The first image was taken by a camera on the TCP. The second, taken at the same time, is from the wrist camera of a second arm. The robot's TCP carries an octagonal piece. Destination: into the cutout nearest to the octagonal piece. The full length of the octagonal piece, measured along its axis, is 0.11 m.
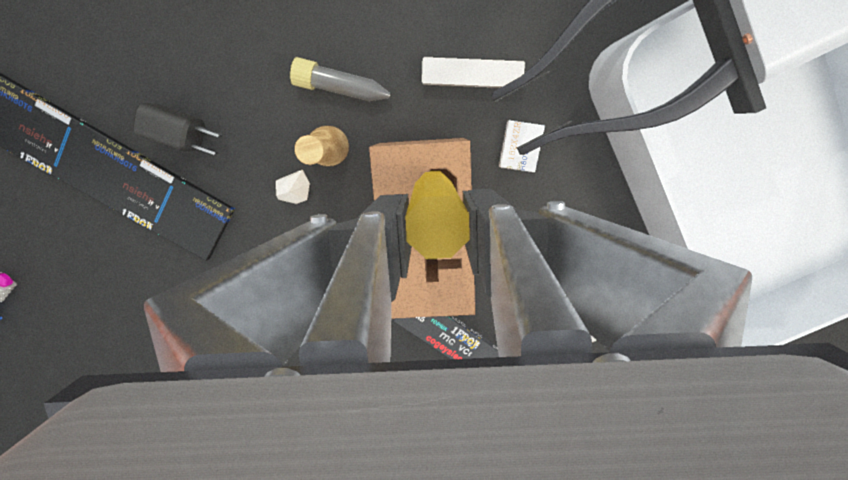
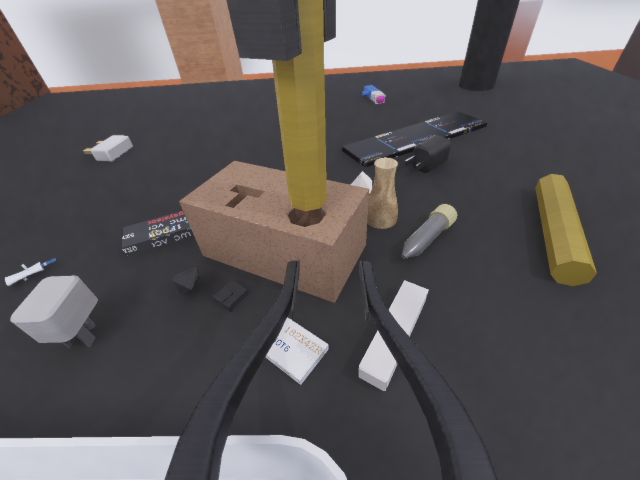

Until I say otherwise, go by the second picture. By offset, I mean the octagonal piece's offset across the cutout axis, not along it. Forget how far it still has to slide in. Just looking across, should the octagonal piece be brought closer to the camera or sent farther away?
closer
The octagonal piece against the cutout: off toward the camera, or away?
away
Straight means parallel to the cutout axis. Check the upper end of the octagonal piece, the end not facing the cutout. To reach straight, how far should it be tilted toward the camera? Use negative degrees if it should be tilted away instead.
-1.6°
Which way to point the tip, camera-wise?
Toward the camera.
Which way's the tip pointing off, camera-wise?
Away from the camera.
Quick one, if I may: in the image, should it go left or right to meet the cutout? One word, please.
left
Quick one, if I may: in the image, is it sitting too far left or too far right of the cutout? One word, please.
right
